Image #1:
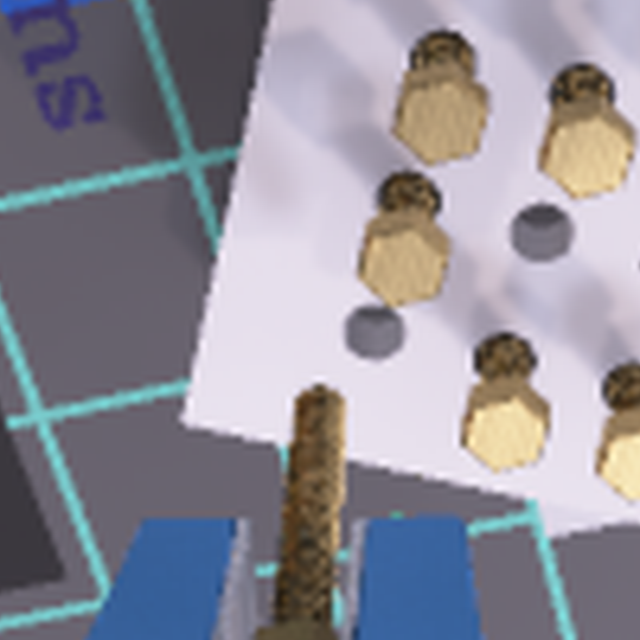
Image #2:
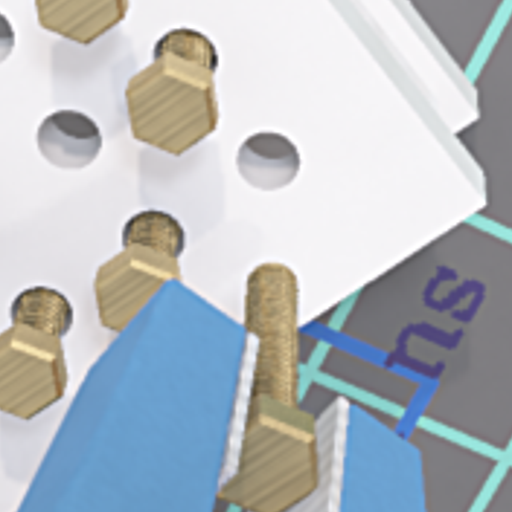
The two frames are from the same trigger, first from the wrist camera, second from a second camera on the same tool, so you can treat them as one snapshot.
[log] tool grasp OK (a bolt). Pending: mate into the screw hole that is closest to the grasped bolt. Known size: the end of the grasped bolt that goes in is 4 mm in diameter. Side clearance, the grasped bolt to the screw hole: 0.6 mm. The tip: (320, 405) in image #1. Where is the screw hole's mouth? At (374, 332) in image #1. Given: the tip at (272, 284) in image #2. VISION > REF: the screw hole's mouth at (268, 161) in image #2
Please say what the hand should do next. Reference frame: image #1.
Swing the bolt's tail end 5° toward the viewer, pivoting on its tip. Move the bolt 3.4 mm to the right and 1.6 mm away from the viewer. Then push it straight in.
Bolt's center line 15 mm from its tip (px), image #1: (309, 530)
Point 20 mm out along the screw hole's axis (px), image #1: (361, 459)
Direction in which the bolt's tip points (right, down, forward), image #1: [-0.02, -0.55, 0.83]
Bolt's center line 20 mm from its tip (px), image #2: (268, 392)
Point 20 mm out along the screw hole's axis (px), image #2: (252, 265)
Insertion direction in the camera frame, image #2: [-0.02, -0.40, 0.92]
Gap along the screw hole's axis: 15.7 mm
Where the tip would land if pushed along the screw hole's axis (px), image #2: (283, 202)
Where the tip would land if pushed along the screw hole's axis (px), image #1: (333, 309)
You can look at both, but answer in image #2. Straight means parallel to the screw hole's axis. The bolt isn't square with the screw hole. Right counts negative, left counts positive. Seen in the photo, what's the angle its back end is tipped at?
-2°
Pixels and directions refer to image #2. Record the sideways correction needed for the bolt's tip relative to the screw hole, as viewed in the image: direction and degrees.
Right, 2°
